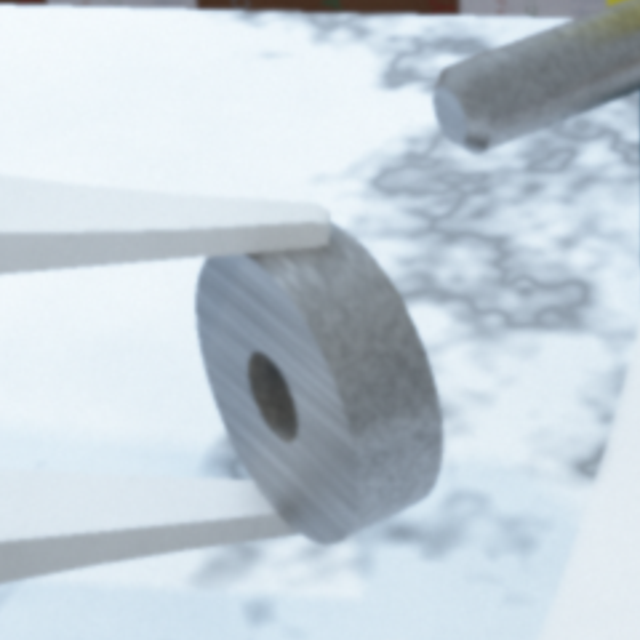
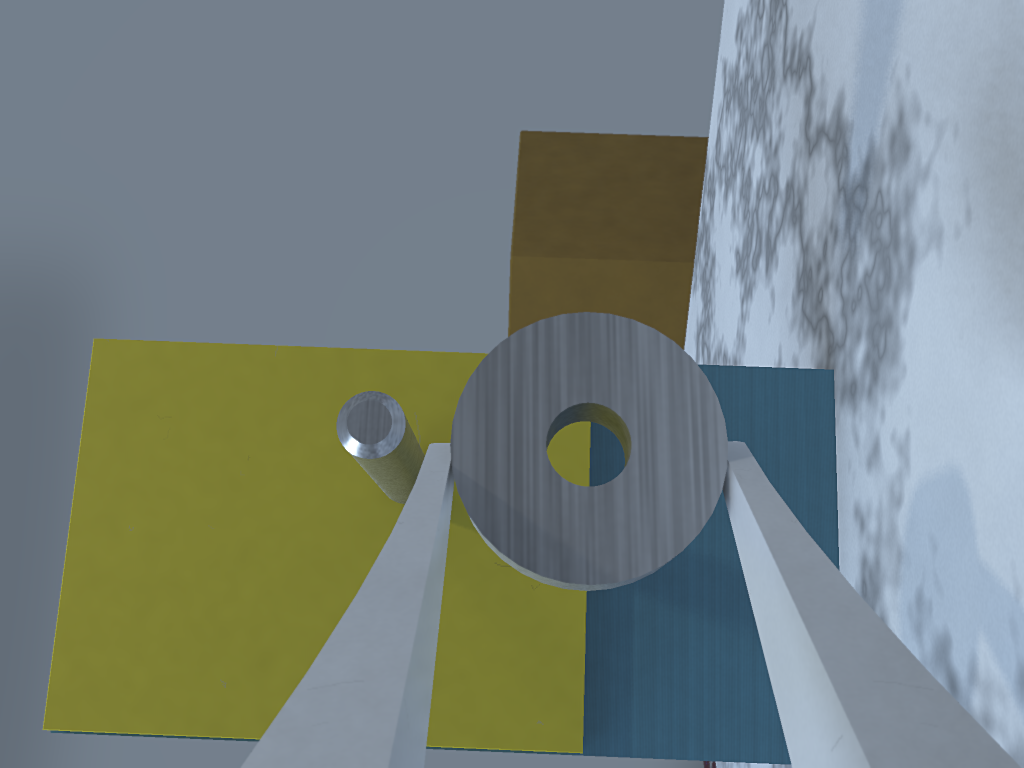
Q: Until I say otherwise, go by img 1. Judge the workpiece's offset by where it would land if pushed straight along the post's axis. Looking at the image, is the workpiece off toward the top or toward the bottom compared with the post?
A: It's off toward the bottom of the image.

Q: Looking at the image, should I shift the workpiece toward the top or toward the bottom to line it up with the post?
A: Shift it toward the top of the image.

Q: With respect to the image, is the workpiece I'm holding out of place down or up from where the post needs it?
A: down

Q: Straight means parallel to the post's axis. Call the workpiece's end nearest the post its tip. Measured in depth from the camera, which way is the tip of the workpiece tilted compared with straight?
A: Away from the camera

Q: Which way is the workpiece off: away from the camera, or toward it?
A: away
